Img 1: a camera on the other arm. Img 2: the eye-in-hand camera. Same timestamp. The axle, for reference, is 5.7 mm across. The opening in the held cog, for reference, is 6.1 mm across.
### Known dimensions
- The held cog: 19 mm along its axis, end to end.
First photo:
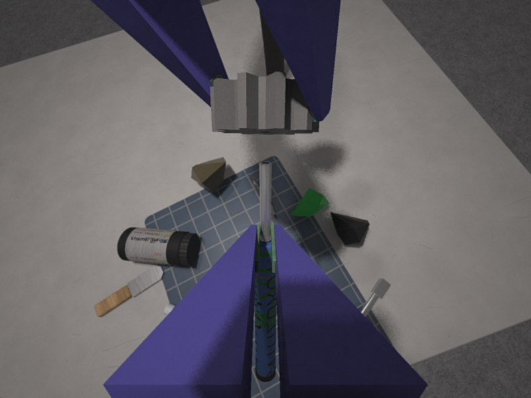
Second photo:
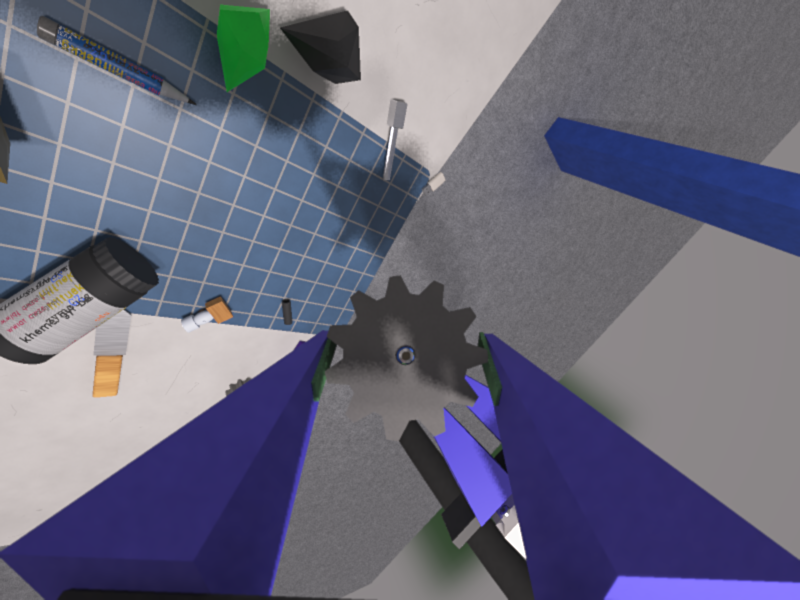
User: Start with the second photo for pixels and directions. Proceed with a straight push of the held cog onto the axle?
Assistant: Yes. It's lined up and straight, so slide it straight on.

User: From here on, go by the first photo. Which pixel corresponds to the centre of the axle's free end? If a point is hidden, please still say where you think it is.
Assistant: [265, 161]

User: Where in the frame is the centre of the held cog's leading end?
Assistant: [265, 132]

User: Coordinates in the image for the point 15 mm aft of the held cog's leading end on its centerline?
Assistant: [265, 97]

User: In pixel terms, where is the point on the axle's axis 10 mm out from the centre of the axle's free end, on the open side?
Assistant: [265, 139]

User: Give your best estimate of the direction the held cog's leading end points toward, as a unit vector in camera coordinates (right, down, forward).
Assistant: [-0.01, 0.97, 0.23]

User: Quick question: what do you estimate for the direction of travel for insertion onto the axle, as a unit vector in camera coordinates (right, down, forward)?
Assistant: [0.00, 0.98, 0.22]

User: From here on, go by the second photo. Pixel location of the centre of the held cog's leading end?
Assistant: [405, 355]

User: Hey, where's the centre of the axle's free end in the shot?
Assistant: [406, 355]

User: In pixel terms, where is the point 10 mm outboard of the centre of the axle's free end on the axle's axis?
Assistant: [405, 355]

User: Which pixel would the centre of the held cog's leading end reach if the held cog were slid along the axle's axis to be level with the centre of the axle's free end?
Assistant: [406, 355]

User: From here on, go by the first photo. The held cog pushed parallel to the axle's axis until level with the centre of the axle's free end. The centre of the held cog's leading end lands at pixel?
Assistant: [265, 161]

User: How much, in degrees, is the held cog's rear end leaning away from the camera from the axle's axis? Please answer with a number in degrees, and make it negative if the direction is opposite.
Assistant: -1
